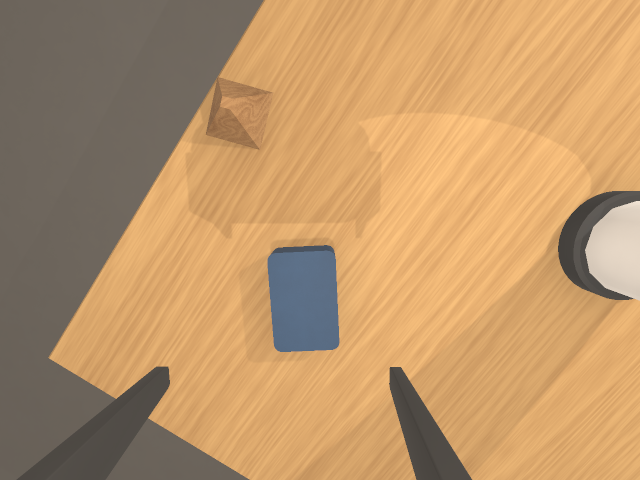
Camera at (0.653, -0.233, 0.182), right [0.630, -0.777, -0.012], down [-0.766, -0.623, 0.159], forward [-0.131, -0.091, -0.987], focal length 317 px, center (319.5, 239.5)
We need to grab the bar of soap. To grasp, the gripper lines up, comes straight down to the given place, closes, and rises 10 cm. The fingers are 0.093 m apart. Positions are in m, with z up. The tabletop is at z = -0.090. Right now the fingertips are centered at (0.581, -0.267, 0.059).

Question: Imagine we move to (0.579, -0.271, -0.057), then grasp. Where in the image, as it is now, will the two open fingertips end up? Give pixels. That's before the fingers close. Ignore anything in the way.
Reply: (242, 294) and (360, 294)

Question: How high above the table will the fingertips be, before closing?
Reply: 0.033 m

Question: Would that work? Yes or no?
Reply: No

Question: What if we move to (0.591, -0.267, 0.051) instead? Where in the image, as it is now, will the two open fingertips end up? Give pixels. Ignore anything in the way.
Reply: (190, 348) and (400, 349)

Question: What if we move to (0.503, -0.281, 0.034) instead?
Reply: (130, 464) and (302, 465)

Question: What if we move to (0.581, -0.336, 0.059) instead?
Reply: (295, 465) and (507, 466)

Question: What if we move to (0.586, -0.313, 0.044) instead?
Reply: (267, 404) and (460, 404)
